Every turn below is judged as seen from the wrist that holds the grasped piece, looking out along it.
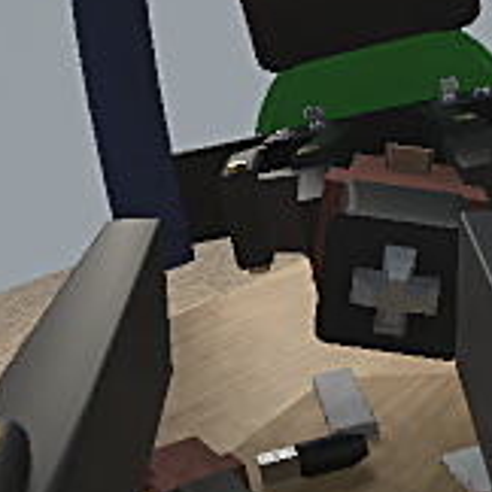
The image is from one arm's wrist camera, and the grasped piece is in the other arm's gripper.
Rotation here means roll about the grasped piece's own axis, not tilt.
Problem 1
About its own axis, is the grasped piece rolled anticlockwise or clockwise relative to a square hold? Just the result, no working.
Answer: Anticlockwise
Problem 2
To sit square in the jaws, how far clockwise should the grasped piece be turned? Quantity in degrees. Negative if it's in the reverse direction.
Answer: 19
